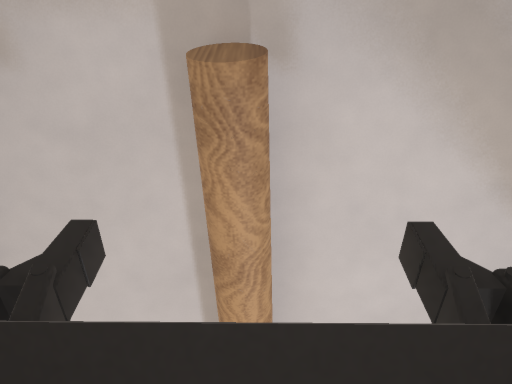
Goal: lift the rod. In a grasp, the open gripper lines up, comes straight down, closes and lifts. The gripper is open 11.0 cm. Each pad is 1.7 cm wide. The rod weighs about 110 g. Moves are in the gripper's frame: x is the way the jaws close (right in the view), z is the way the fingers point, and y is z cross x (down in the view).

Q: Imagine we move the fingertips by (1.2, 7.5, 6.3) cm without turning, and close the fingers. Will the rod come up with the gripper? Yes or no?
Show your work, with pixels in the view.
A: Open fingertips: (181, 269) and (365, 271)
Their height above the table: 0.8 cm
Way in: clear.
The fingers overlap it by 2.5 cm from their tips.
Width at the pads: 3.4 cm
Once gripped, the pads press on it head-on.
Weight: about 110 g
Center of mass: (241, 251), 2.2 cm horizontally from the middle of where it's gripped
The pads can hold that.
Answer: Yes

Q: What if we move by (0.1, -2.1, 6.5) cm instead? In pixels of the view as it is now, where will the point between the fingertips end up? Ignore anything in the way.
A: (254, 117)

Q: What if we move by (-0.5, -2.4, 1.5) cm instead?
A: (238, 162)
